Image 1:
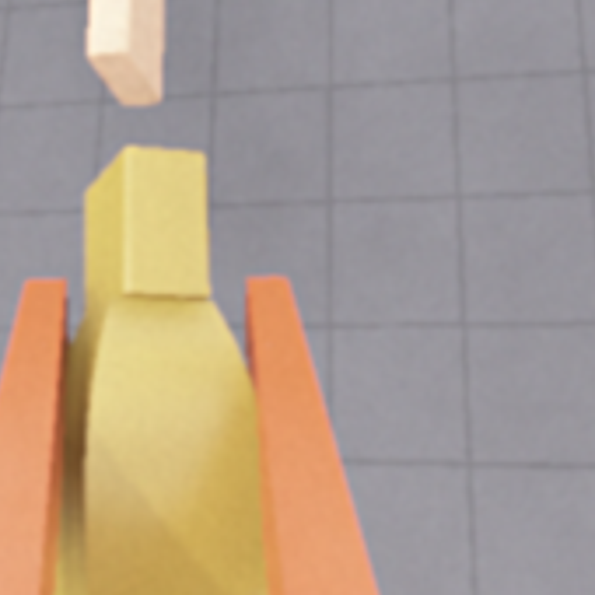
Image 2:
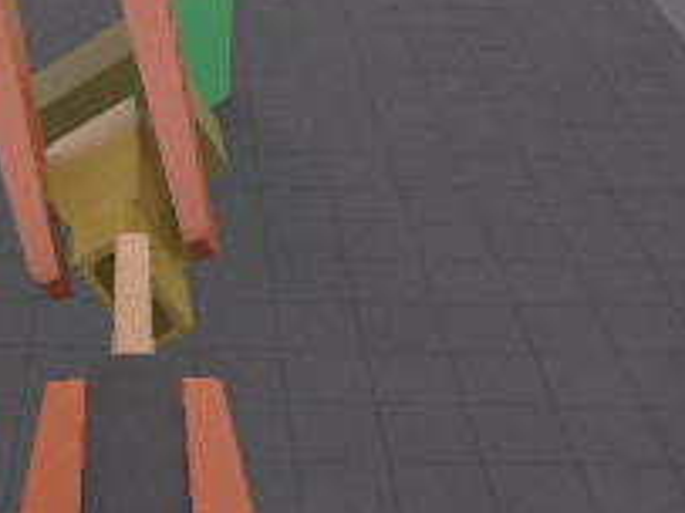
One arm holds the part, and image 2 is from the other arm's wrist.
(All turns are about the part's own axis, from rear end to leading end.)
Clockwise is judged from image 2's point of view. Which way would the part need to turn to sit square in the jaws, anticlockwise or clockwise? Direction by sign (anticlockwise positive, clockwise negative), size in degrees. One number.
-16
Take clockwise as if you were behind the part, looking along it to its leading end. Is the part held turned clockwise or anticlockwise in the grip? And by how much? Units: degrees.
clockwise, 16 degrees
